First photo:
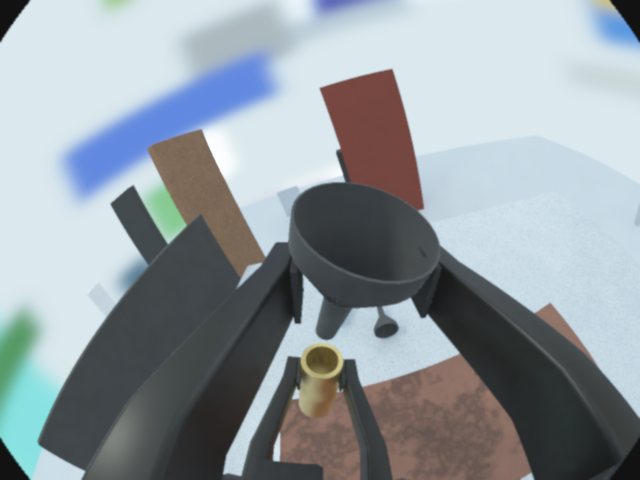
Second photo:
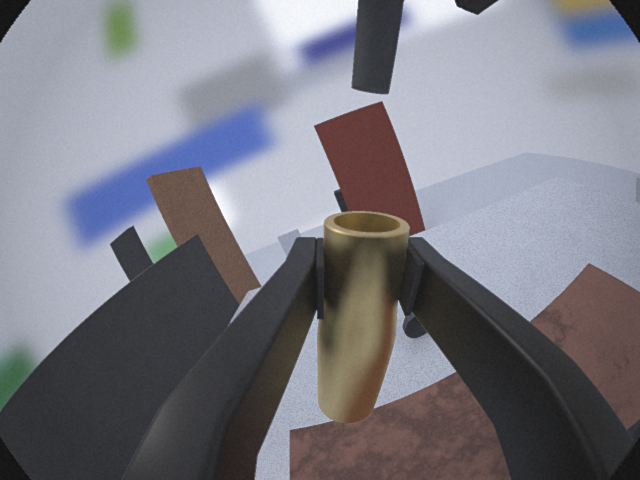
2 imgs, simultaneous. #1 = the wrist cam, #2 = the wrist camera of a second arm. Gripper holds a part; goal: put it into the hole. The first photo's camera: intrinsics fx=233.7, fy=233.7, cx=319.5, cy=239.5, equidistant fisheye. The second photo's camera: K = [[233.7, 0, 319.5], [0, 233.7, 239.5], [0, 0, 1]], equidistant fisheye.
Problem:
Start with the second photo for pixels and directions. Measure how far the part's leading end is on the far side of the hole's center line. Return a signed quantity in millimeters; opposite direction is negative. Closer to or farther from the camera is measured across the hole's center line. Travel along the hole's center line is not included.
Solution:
-3.9
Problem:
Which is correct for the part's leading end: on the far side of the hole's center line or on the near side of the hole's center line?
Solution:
Near side
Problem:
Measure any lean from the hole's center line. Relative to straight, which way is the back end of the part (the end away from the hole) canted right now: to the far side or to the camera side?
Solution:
Camera side
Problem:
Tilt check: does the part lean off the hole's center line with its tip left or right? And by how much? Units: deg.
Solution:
Left, 8.0 degrees
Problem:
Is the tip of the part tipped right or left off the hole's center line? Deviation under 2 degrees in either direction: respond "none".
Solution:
Left
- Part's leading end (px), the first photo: [325, 330]
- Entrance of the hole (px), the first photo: [322, 359]
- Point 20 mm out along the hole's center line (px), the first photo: [324, 345]
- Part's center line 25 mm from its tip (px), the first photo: [336, 306]
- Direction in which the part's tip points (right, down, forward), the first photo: [-0.17, 0.74, 0.65]
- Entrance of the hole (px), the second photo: [366, 221]
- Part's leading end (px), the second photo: [370, 90]
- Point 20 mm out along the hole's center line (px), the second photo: [369, 160]
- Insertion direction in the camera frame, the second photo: [0.00, 0.93, 0.36]
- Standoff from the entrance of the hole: 42.1 mm
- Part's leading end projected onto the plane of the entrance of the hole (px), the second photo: [366, 224]
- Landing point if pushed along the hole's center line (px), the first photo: [320, 364]
